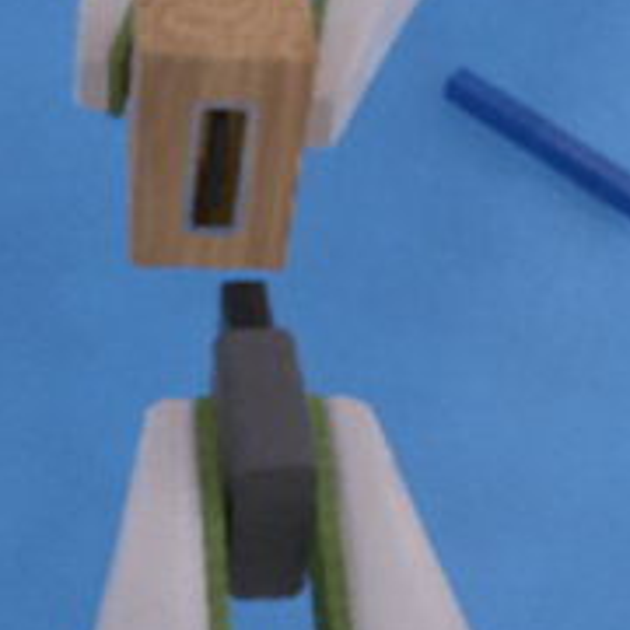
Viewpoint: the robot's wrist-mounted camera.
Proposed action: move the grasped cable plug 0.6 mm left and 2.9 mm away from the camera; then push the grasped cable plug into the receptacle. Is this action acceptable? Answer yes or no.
No. Tilt the grasped cable plug's rear end 3 degrees left and 2 degrees away from the camera, pivoting on its tip. Roll it 2 degrees clockwise, as seen from its rear end. Then make that move, and guide it straight in.
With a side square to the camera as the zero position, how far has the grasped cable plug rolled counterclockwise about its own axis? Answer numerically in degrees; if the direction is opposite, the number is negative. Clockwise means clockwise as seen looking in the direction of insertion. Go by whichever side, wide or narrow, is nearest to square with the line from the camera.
-10
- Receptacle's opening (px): (218, 170)
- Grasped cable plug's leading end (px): (238, 342)
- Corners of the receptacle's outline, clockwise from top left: (201, 107), (248, 109), (233, 228), (190, 226)
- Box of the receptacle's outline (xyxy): [190, 107, 248, 228]
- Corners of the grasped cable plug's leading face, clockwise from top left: (219, 279), (265, 277), (255, 400), (212, 402)
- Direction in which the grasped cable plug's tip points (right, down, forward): [-0.08, -0.71, 0.70]
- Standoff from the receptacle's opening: 30.2 mm
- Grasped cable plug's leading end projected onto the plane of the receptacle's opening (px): (222, 148)
